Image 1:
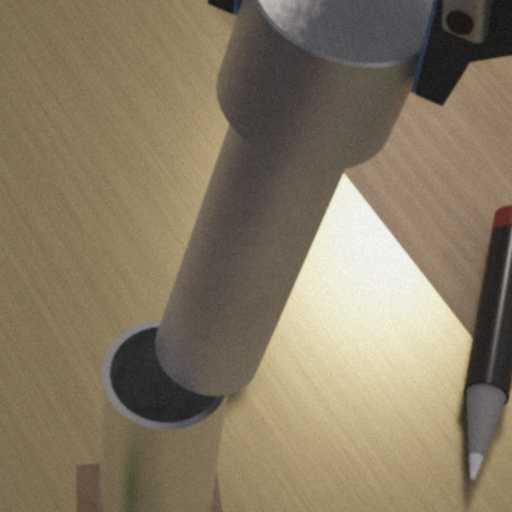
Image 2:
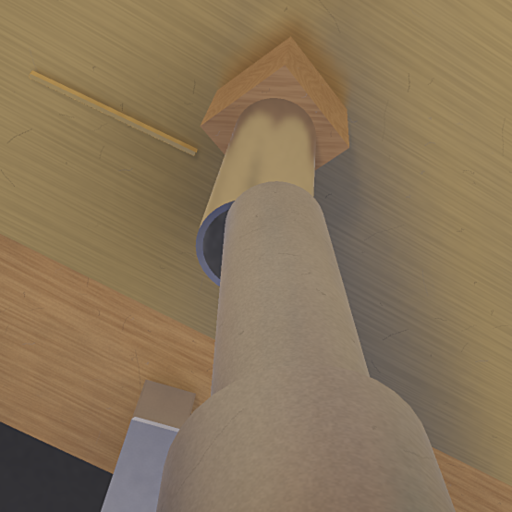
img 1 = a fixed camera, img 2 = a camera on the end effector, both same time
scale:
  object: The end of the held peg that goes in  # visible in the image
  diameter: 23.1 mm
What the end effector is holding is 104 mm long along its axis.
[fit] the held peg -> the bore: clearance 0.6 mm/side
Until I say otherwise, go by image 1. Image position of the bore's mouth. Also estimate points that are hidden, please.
x=165, y=373
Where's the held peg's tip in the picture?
x=207, y=350
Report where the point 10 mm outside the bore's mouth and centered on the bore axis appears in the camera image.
x=168, y=348
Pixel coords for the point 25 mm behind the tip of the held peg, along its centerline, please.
x=234, y=280
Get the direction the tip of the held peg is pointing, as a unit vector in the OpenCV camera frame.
[-0.21, 0.68, 0.70]
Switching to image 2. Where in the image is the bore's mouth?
x=253, y=249
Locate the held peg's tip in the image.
x=275, y=228
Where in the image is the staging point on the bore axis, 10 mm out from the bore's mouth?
x=248, y=273
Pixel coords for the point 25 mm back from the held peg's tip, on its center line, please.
x=280, y=279
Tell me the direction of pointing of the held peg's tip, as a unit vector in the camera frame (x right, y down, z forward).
[-0.10, -0.28, 0.95]
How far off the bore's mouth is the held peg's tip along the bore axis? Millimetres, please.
3.3 mm
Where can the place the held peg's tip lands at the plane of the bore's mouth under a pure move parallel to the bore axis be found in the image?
x=276, y=221
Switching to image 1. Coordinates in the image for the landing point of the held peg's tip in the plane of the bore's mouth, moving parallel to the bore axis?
x=206, y=358
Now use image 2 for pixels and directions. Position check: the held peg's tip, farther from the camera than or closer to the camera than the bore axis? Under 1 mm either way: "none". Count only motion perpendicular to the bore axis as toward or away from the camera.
Closer
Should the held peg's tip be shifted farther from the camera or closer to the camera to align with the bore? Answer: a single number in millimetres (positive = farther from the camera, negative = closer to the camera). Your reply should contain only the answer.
8.6
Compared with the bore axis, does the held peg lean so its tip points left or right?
Left
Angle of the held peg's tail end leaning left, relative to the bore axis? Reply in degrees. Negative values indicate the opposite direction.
-5
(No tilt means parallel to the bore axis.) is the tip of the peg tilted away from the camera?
yes
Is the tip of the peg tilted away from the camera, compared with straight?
Yes
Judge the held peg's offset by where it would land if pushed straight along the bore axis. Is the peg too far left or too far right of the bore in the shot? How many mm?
Right, 4.3 mm
